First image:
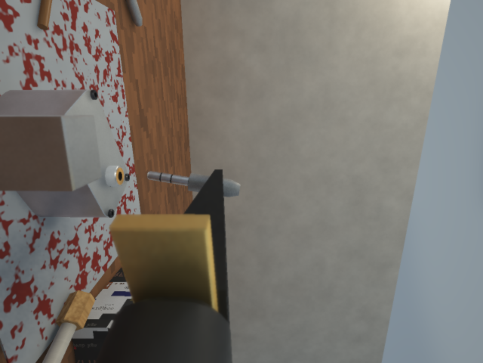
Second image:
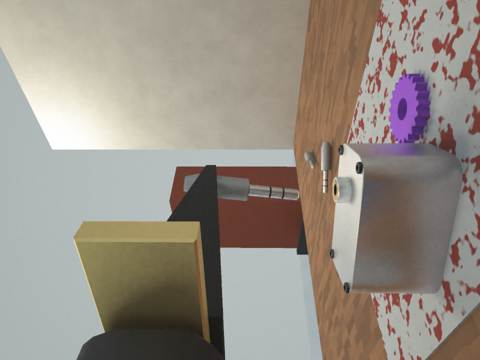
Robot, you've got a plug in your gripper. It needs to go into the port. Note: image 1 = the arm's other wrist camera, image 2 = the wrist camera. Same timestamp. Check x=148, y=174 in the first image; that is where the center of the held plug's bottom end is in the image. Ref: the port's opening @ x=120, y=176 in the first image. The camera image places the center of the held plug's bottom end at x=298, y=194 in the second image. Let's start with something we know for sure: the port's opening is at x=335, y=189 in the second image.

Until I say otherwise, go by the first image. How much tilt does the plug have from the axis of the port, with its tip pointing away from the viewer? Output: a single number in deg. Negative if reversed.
-1

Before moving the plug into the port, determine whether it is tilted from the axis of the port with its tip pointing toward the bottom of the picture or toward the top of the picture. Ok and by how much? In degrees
up, 9 degrees

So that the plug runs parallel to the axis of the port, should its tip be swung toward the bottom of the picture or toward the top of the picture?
down

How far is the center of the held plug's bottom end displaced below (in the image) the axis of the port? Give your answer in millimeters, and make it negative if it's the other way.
-0.9

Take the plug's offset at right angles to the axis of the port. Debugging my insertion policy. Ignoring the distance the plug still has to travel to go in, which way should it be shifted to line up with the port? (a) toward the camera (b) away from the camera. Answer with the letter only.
b

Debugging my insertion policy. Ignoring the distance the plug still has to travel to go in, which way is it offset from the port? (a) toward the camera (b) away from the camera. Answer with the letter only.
a
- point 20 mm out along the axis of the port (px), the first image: x=147, y=176
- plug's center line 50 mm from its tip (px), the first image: x=217, y=186
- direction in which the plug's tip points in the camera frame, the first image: [-0.99, -0.16, -0.01]
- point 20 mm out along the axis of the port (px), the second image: x=300, y=189
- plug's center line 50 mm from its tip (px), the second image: x=212, y=186
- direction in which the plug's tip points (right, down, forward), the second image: [0.99, 0.10, 0.11]
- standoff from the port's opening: 21.6 mm
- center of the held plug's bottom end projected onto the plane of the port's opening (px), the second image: x=335, y=195
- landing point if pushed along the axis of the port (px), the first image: x=118, y=174

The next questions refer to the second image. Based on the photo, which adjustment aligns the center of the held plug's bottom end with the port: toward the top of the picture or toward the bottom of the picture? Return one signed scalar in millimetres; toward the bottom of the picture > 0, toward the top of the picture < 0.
-3.0
